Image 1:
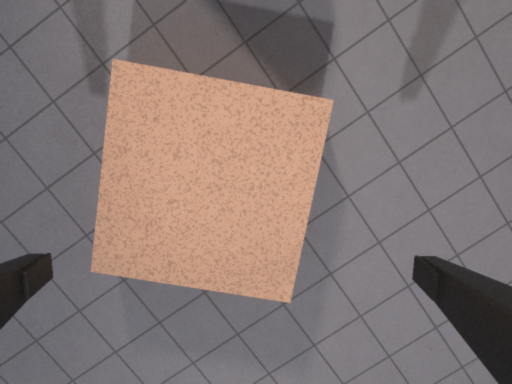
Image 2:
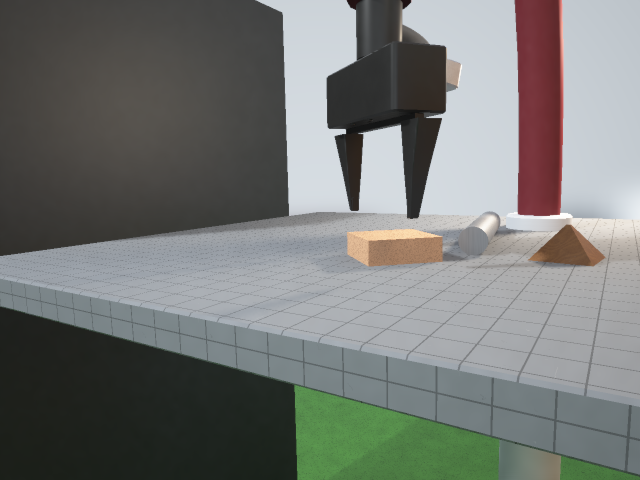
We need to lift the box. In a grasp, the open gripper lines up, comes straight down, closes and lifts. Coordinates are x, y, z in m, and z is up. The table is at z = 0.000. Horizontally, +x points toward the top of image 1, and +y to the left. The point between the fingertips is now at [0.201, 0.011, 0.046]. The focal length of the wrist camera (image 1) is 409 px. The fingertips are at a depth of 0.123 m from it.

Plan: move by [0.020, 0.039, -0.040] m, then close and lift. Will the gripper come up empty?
Yes.

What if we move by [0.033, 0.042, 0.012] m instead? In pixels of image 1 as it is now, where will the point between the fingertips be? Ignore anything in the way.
[67, 164]

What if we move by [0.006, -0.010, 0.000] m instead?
[267, 246]
